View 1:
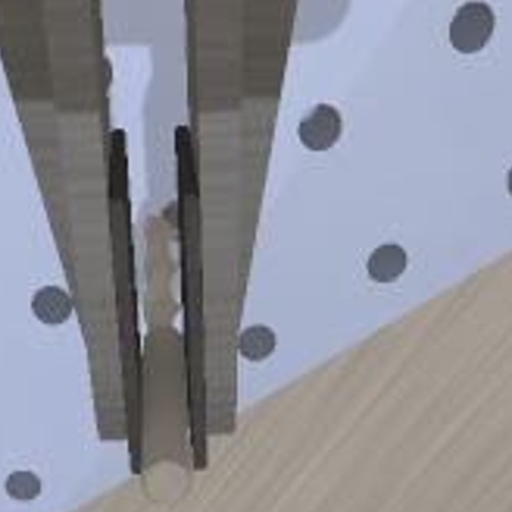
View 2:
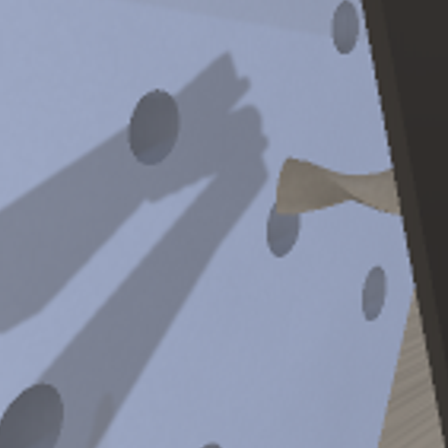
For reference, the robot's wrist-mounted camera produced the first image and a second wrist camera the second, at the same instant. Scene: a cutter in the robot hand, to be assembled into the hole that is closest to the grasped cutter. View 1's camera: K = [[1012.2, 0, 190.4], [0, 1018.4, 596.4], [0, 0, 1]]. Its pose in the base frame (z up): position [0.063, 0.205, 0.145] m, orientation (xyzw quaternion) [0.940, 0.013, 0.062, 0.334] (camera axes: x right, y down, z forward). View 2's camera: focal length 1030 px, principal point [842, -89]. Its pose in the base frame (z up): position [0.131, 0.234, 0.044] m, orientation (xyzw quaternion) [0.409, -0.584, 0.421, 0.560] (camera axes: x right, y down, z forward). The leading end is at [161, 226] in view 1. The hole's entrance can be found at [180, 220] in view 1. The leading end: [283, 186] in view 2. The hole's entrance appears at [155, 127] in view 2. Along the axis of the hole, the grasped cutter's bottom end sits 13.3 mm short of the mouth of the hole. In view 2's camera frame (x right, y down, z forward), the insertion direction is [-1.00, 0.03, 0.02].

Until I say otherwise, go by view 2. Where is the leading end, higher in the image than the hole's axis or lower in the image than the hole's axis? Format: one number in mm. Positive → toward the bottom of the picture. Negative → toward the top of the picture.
6
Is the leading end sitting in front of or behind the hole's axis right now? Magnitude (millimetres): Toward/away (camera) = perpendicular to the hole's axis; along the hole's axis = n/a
in front, 1 mm
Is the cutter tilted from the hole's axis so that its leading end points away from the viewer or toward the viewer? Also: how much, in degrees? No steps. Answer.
toward, 4 degrees
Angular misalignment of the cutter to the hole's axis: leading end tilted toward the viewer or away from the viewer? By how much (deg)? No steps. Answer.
toward, 4 degrees
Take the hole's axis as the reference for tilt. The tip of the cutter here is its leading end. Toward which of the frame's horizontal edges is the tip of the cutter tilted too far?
Toward the top edge
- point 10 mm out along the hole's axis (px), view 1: [187, 242]
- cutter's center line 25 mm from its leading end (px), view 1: [162, 295]
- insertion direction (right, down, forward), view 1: [-0.11, -0.63, 0.77]
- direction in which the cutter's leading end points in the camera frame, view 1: [-0.03, -0.65, 0.76]
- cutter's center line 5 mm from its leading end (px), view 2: [337, 187]
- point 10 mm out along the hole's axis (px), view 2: [258, 124]
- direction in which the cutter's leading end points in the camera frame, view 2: [-1.00, -0.03, -0.03]
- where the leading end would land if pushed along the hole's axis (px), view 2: [142, 190]
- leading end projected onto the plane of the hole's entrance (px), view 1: [154, 197]
